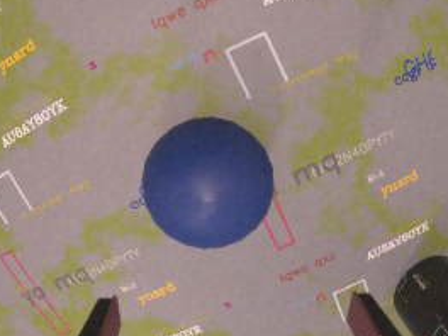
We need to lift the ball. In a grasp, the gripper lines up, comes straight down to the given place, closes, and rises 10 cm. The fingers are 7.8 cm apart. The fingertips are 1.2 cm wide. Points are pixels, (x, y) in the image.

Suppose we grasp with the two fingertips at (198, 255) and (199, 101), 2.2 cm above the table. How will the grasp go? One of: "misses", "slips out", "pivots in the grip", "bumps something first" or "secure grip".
secure grip
